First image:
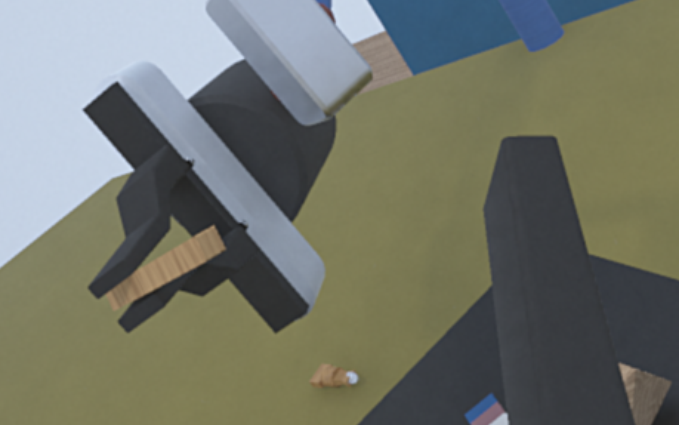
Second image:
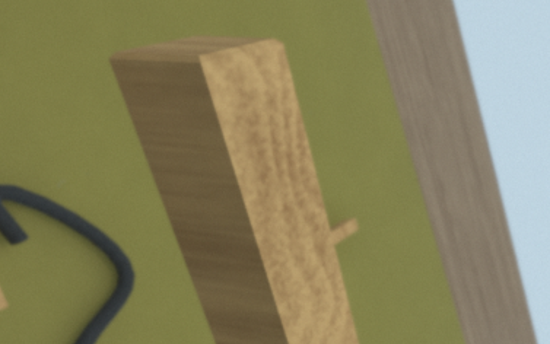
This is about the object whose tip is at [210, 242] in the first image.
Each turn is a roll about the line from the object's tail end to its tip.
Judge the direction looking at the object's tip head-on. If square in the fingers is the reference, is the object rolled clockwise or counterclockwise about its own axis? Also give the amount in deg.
Clockwise, 16.2°

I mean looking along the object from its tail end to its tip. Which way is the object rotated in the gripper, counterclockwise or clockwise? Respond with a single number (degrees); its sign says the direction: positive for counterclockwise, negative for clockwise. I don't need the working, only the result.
16.2

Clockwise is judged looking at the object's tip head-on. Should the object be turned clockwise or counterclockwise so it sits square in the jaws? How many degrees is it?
Counterclockwise, 16.2°

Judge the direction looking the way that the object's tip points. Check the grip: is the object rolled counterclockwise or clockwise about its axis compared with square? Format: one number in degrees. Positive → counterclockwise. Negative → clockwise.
16.2
